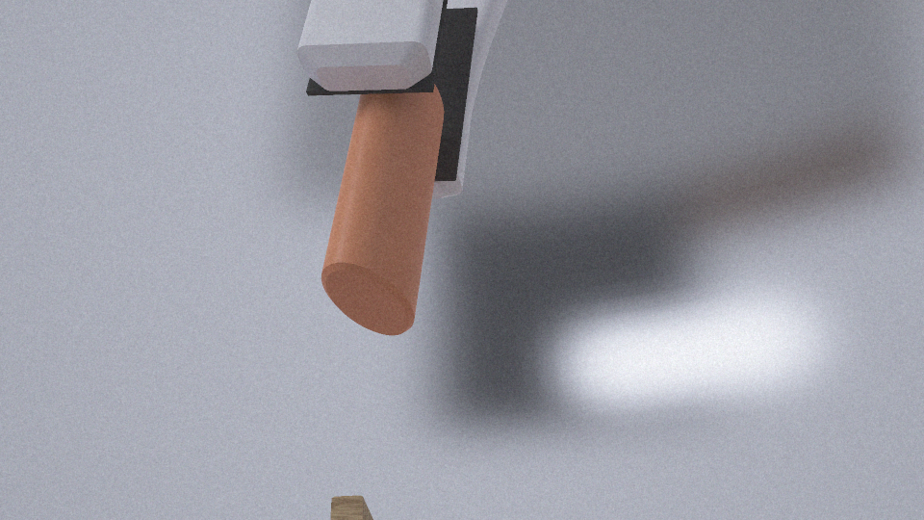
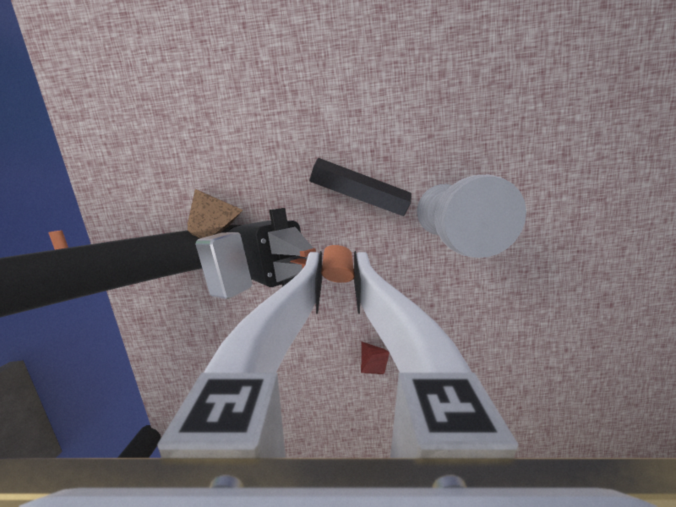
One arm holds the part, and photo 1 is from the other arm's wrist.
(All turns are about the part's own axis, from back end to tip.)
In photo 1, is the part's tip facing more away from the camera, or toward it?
Toward

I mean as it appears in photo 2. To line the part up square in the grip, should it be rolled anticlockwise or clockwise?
Anticlockwise
